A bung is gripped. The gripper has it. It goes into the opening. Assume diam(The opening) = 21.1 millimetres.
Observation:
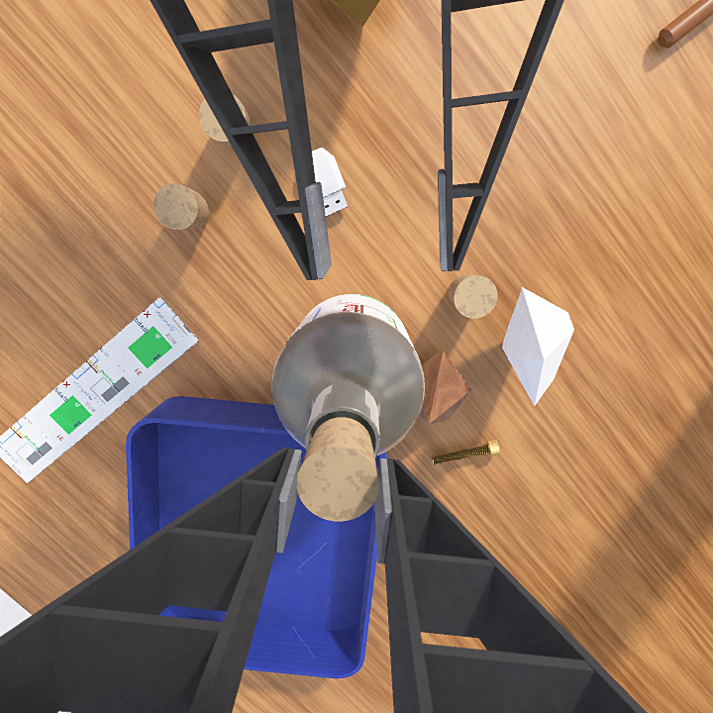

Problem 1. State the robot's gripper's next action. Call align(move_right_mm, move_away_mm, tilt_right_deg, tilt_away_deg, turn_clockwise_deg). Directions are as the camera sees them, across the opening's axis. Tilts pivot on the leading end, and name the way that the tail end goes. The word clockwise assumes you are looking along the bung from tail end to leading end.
align(0.0, -0.1, 0, 0, 0)
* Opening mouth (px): (342,442)
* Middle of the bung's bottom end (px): (341,445)
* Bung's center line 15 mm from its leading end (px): (339,468)
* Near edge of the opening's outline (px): (345,411)
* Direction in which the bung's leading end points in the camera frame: [0.03, -0.25, 0.97]
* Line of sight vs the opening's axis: 24.9 degrees
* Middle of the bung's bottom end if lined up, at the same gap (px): (342,444)
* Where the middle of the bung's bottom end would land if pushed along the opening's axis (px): (342,442)
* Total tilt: 0.3 degrees
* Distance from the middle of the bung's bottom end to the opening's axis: 0.1 mm
